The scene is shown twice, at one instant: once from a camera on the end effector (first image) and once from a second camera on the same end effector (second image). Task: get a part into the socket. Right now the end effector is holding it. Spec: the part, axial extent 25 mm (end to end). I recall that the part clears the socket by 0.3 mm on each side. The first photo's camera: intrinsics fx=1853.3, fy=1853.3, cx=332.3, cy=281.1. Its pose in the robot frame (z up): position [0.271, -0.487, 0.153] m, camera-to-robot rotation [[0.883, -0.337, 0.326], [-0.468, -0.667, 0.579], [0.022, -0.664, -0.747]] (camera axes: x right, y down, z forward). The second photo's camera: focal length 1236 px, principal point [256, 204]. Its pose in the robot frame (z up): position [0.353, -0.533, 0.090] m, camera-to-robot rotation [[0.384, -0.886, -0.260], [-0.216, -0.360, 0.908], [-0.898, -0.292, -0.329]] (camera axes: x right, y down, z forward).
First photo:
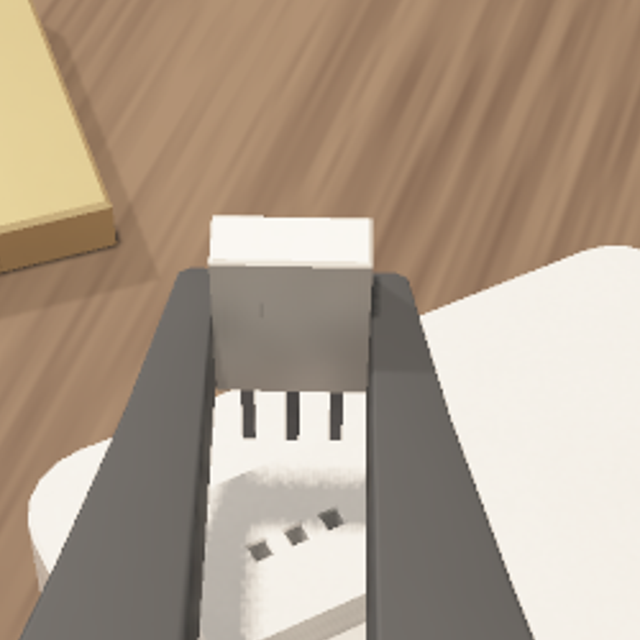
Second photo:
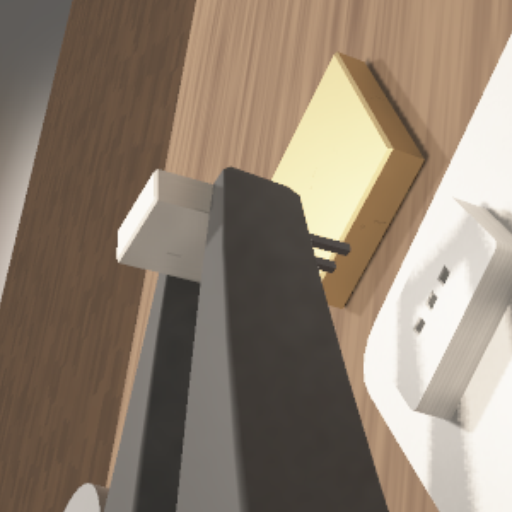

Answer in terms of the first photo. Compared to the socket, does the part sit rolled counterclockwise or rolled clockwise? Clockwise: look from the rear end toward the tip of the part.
clockwise

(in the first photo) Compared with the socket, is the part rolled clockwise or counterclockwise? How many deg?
clockwise, 28.6°

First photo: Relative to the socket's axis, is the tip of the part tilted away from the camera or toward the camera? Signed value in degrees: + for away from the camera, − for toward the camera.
+3.3

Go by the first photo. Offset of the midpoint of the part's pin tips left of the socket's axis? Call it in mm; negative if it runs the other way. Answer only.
+0.5

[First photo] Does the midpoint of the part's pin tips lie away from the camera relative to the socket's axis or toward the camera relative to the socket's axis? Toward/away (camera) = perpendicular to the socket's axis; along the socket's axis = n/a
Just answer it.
away
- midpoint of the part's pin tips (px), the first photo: [292, 434]
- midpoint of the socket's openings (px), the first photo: [296, 534]
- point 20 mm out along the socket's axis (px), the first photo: [298, 390]
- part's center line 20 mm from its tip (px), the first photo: [291, 282]
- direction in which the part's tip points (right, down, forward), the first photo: [-0.01, 0.62, 0.78]
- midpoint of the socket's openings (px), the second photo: [431, 300]
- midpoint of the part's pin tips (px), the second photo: [333, 267]
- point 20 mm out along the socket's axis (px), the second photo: [283, 254]
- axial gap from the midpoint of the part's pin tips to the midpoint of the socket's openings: 13.1 mm
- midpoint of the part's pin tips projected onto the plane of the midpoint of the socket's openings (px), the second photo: [428, 297]
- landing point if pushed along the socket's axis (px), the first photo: [291, 525]
